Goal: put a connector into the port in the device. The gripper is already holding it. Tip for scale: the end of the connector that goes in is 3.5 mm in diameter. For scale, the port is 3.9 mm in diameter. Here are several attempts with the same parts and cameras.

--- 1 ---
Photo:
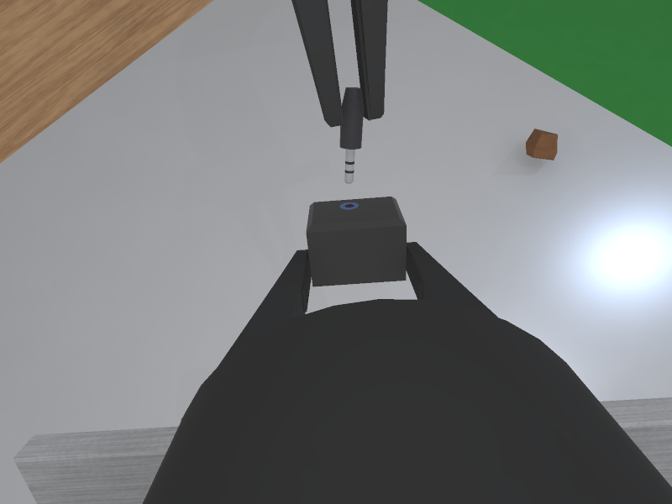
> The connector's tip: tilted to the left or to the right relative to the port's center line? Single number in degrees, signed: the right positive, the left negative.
-6
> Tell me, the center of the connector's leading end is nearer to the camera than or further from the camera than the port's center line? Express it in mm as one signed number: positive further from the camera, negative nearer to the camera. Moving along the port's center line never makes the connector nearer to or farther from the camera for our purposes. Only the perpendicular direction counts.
-2.1

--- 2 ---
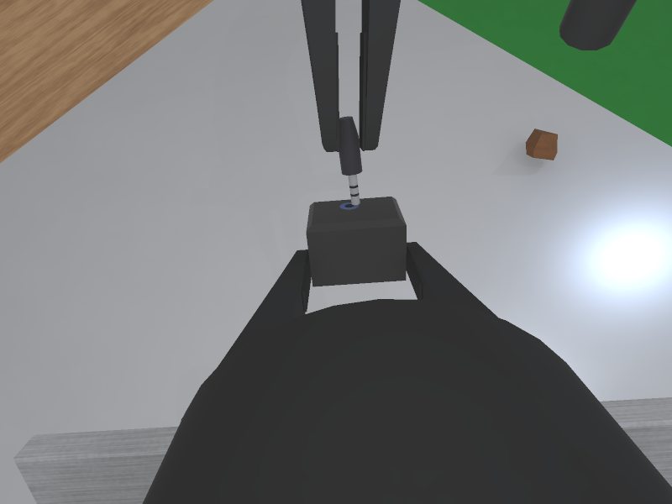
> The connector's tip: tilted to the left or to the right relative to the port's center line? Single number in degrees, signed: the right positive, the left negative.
+4
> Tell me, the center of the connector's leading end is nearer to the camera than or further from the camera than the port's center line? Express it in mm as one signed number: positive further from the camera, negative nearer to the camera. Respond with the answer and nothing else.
+0.5

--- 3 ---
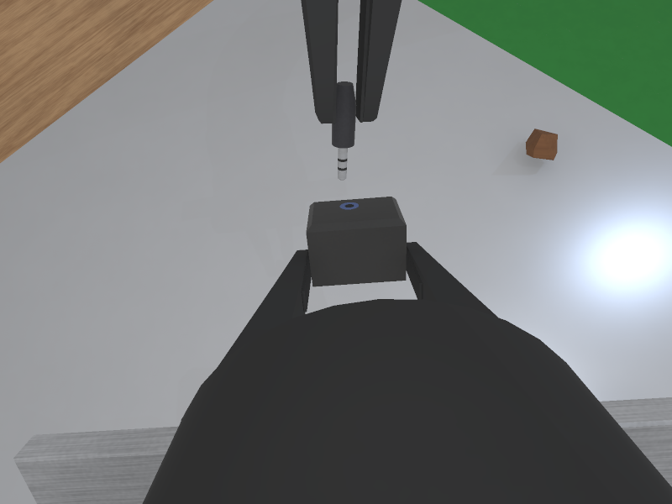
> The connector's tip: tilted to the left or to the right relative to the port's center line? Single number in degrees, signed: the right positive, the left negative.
-5
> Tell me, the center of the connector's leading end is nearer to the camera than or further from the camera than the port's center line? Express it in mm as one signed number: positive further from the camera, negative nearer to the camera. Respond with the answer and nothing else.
-5.6

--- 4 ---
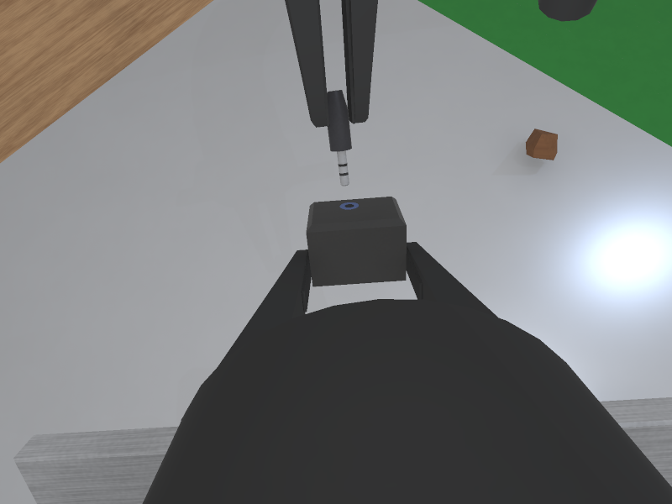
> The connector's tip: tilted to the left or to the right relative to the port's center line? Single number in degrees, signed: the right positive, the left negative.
+2
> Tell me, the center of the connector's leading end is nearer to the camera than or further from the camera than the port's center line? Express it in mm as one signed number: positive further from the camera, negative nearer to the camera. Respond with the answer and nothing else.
-3.0

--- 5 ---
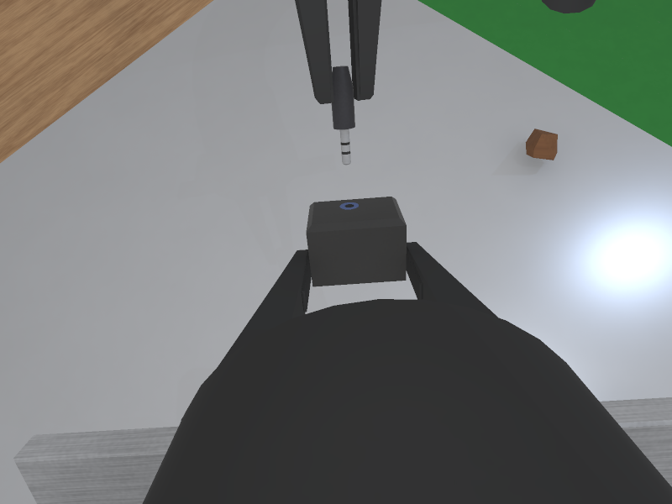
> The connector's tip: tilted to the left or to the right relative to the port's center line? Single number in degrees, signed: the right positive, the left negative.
0
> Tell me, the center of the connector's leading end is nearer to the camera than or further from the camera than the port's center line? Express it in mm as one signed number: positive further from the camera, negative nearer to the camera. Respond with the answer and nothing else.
0.0

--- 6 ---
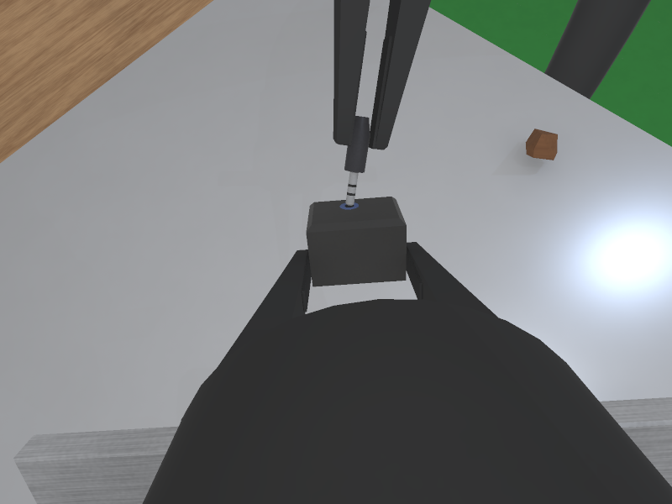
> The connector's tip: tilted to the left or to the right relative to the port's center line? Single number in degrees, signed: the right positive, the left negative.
-12
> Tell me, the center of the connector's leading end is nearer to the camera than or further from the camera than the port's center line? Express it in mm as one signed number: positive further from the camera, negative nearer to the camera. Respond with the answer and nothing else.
-0.1

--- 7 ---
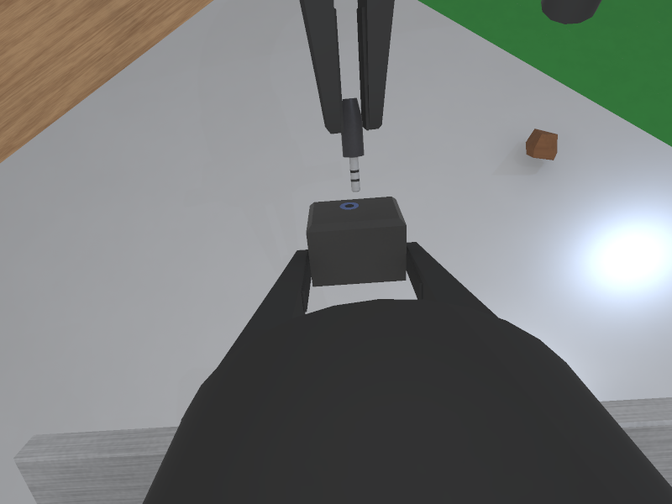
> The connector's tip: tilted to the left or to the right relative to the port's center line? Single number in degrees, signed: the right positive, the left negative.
+1
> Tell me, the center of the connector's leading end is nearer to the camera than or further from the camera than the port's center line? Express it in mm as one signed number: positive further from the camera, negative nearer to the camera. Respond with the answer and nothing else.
-2.2

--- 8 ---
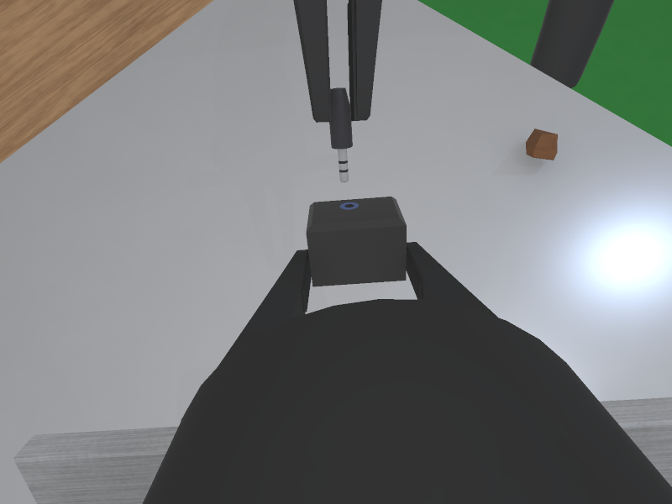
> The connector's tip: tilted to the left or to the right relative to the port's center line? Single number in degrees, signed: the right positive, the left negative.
0
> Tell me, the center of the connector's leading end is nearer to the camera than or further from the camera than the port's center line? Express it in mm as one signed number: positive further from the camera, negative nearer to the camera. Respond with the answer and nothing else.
+0.3
